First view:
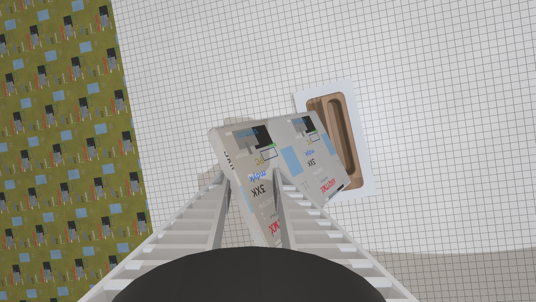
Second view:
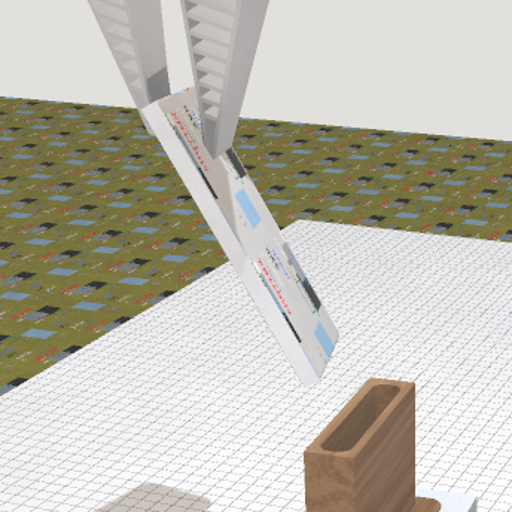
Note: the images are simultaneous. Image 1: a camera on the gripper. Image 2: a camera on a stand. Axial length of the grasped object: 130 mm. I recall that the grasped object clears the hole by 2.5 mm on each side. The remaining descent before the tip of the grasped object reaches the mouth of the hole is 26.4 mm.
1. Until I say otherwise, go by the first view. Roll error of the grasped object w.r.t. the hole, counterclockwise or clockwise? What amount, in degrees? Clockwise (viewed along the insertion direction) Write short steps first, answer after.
Across its tip, its midline runs from (311, 112) to (347, 182)
Matched to the hole, that would run from (320, 108) to (337, 184)
So it's rolled about 15° counterclockwise
Final answer: counterclockwise, 15°
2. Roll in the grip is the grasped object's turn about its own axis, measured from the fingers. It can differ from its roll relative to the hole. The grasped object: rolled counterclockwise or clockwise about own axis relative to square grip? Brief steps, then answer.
Across its tip, its midline runs from (311, 112) to (347, 182)
Square in the fingers, that would run from (332, 107) to (325, 183)
So it's rolled about 34° counterclockwise
Final answer: counterclockwise
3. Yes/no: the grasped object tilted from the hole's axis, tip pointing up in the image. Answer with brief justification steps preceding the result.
Tip at (329, 146)
50 mm back along its center line: (304, 158)
If it were straight, that would be at (336, 150)
The difference has a component of 9.1 px down in the image
At about 1.28 px/mm, that's 9.1 / 1.28 = 7.1 mm
Its back end leans asin(7.1 / 50) = 8° that way, so its tip points up in the image
Final answer: yes
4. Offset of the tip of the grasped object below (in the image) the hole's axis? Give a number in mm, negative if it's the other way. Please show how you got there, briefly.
Tip at (329, 146), hole at (341, 137)
Gap along the axis ≈ 26.4 mm
Pushed straight in, it lands at (326, 145)
Its miss has a component of 7.9 px down in the image
Scale that way ≈ 0.95 px/mm
Offset = 7.9 / 0.95 = 8.3 mm
Final answer: 8.3
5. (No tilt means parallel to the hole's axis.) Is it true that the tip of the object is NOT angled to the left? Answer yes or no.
yes
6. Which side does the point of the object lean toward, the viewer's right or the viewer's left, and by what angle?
The viewer's right, 28°
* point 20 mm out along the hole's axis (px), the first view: (344, 137)
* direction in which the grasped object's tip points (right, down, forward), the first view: [0.60, -0.19, 0.78]
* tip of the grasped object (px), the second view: (323, 360)
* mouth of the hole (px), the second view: (362, 415)
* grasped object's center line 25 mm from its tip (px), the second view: (295, 311)
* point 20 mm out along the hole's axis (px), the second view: (361, 374)
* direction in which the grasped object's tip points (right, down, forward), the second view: [0.47, 0.83, 0.28]
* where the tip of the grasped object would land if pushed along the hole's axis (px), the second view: (325, 414)
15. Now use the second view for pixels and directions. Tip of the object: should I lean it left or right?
Left.
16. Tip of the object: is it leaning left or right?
Right.
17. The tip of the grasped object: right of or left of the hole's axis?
left
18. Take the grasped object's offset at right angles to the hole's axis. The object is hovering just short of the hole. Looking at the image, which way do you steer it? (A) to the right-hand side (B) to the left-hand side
A
